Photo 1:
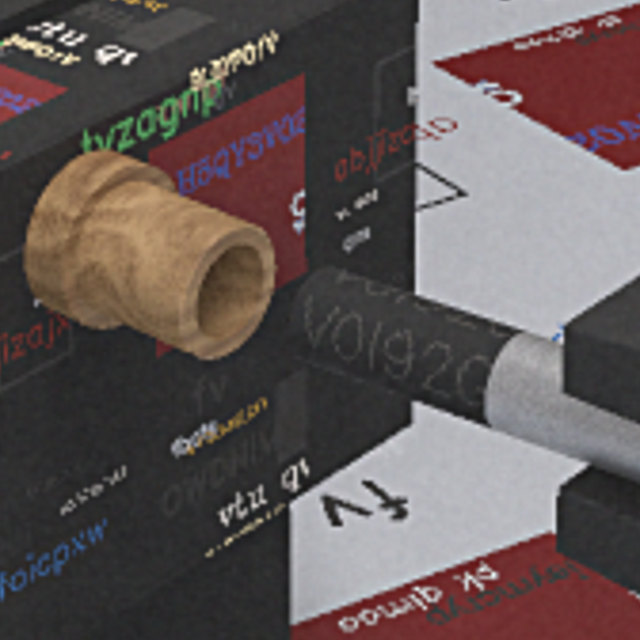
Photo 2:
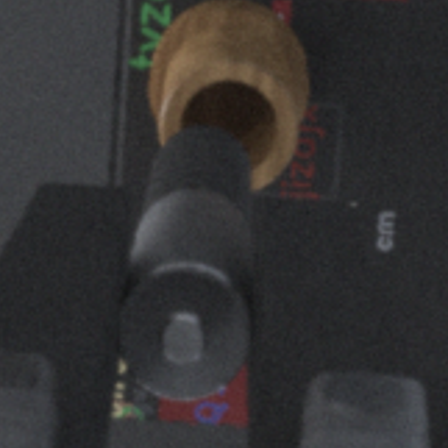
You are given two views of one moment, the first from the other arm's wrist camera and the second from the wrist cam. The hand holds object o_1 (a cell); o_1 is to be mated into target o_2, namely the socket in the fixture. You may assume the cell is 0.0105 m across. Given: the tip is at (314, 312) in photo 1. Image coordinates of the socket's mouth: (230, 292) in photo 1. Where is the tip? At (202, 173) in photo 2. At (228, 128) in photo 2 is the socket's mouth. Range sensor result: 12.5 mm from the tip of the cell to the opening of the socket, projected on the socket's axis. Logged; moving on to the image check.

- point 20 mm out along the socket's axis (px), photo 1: (377, 354)
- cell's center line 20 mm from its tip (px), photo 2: (195, 233)
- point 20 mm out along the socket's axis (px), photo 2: (228, 191)
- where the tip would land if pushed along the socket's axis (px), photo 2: (204, 136)
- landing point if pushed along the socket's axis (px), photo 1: (223, 274)
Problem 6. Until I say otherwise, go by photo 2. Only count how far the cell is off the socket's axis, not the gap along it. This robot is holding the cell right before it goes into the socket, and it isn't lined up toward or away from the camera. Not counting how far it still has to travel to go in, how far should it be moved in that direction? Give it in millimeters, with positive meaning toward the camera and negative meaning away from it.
+1.0 mm
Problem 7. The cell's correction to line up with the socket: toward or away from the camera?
Toward
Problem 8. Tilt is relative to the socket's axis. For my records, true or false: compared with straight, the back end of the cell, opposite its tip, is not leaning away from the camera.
True
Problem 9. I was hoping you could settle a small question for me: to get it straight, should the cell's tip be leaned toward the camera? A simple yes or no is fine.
Yes
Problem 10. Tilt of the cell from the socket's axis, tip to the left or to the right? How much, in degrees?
1 degree right
